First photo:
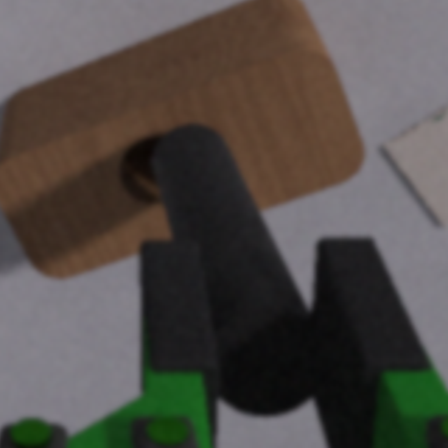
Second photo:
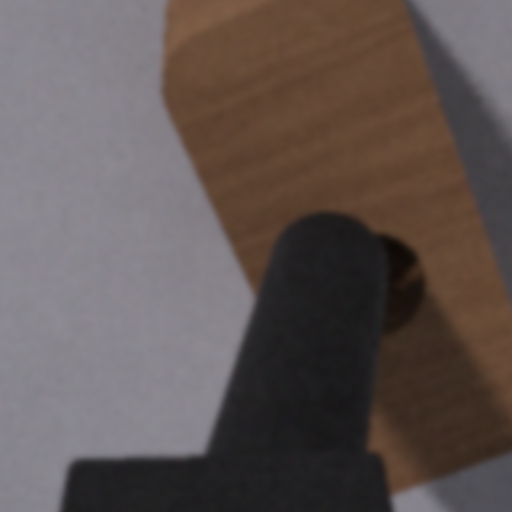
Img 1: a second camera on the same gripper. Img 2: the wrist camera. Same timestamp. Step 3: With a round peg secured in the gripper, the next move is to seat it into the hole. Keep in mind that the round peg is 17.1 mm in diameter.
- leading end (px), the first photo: (191, 160)
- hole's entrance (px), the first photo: (158, 171)
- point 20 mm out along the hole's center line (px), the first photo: (162, 215)
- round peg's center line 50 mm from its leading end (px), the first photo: (223, 245)
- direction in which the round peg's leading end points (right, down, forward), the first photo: [0.03, -0.26, 0.96]
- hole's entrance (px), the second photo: (367, 287)
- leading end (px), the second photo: (328, 267)
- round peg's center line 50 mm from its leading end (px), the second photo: (289, 443)
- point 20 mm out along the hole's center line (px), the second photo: (384, 349)
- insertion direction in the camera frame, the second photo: [-0.05, -0.51, 0.86]
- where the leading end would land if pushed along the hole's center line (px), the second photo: (323, 246)
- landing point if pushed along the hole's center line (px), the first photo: (189, 144)
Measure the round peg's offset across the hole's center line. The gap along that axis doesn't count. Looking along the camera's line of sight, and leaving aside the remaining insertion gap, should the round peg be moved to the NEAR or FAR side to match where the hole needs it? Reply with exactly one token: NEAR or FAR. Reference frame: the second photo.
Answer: FAR
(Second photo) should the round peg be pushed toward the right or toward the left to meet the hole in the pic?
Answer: toward the right
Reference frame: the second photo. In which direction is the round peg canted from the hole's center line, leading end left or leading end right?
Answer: right
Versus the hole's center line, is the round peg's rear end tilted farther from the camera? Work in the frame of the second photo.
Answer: no
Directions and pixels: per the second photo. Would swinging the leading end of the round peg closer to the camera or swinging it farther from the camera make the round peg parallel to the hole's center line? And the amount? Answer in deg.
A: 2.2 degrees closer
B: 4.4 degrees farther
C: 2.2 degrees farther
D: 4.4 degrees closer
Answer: D
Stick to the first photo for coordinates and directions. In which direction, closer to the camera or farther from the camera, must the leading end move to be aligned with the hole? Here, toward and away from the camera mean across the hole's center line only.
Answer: farther
